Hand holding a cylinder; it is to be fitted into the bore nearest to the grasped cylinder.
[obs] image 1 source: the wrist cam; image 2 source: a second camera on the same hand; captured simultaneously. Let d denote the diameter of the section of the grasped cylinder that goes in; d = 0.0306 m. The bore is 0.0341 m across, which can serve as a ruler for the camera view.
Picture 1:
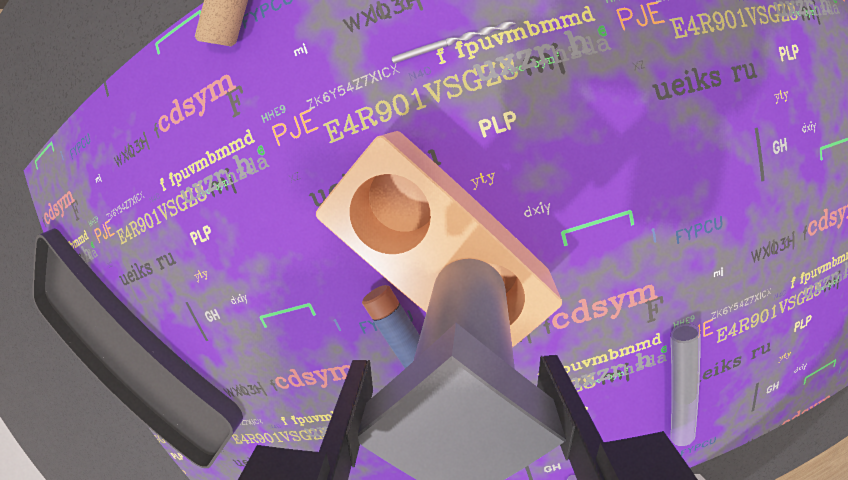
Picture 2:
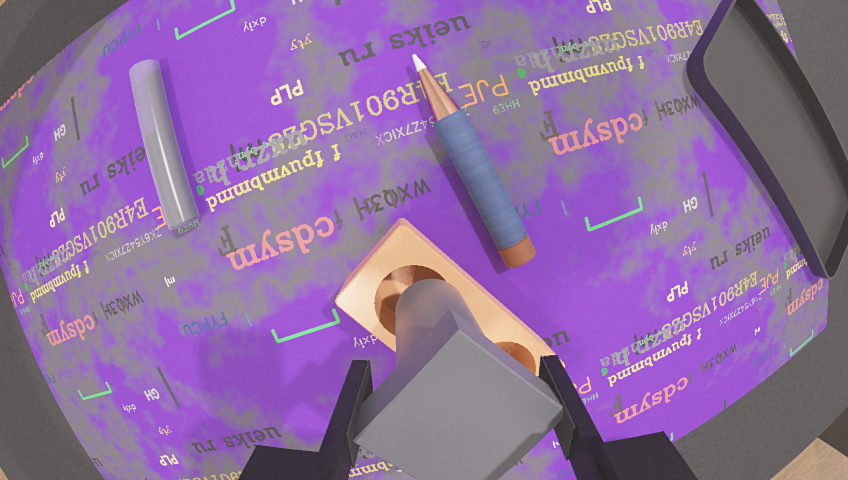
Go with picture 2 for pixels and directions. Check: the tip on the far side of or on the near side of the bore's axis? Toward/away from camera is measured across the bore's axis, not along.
far side
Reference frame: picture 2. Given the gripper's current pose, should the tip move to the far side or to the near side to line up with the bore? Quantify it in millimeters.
near side, 5.2 mm
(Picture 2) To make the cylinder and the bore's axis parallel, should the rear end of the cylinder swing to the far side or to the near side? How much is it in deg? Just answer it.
near side, 1°
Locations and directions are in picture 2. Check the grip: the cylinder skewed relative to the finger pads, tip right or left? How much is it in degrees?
left, 6°
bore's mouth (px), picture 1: (485, 300)
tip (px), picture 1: (469, 292)
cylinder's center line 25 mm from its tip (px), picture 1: (467, 321)
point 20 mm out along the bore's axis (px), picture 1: (486, 323)
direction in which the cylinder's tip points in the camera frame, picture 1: [0.11, -0.30, 0.95]
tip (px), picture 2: (430, 313)
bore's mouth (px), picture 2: (413, 303)
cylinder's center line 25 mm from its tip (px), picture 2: (436, 334)
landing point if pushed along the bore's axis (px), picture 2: (430, 312)
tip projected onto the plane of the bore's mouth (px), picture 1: (469, 291)
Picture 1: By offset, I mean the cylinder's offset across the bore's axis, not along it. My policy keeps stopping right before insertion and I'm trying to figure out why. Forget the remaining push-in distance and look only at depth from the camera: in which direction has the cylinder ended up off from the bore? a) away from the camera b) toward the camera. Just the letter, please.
b
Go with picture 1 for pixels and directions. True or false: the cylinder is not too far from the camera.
True
